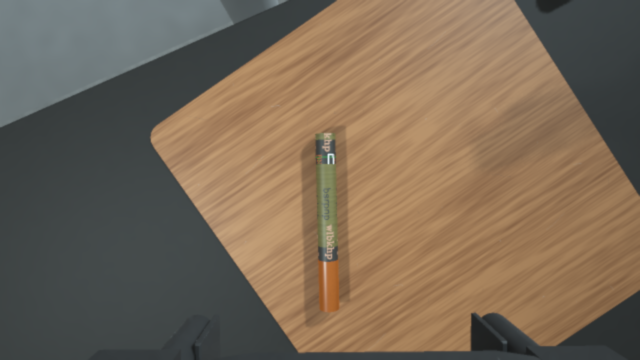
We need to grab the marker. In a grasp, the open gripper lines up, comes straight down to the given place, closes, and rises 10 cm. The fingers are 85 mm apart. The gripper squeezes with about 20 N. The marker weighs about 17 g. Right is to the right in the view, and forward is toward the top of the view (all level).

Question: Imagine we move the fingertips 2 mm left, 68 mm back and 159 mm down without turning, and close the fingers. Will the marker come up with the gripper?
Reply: No
